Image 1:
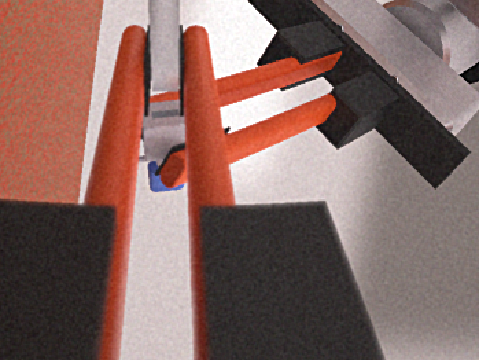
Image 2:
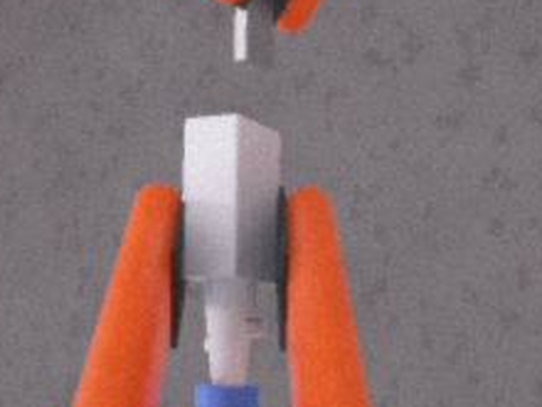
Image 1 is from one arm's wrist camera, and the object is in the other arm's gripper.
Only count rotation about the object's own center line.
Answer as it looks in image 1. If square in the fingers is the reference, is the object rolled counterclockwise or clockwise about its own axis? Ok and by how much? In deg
Clockwise, 28°
